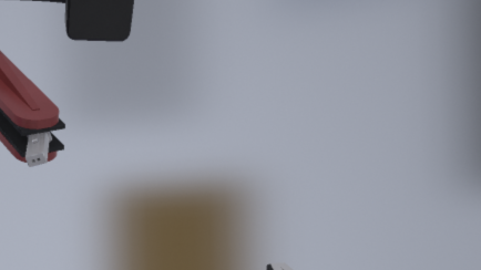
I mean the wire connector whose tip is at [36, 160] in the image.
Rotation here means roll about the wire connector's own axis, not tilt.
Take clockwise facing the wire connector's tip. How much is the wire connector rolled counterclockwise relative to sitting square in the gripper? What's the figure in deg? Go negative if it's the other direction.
20

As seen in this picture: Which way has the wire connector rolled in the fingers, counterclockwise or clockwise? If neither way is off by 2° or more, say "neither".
counterclockwise

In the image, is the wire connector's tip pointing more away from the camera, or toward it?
toward

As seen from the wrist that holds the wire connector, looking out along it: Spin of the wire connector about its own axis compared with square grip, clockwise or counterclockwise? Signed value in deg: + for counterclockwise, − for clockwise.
-20
